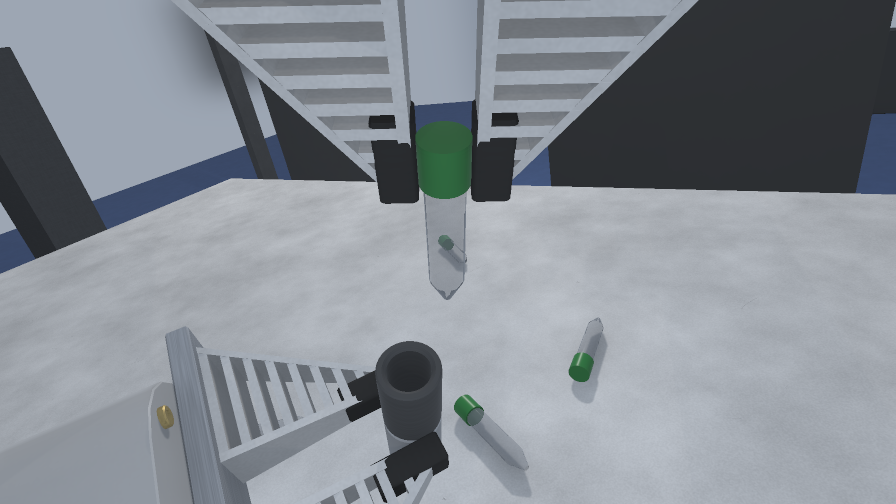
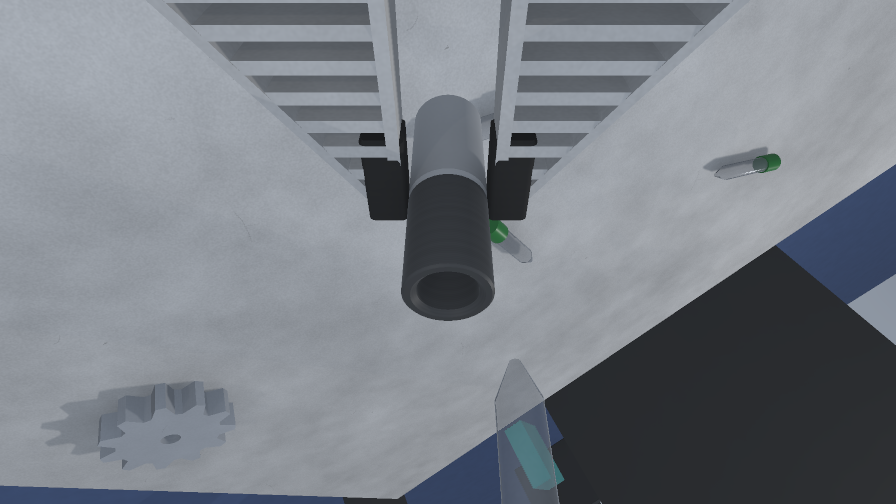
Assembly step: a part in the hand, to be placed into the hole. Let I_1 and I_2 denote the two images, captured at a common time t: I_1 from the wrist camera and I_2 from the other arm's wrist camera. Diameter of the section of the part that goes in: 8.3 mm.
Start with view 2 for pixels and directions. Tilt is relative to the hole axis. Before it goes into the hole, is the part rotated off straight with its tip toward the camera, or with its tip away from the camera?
It's rotated with its tip away from the camera.

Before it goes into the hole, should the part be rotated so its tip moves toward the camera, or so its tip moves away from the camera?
It should be rotated so its tip moves toward the camera.

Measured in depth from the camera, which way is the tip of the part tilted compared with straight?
Away from the camera

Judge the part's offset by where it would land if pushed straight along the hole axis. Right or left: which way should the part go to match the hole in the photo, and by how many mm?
Left, 10.6 mm

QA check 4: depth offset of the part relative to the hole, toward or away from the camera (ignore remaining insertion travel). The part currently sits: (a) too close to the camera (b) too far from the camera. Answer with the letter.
b

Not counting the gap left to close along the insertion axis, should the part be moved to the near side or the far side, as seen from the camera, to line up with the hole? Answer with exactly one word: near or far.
near
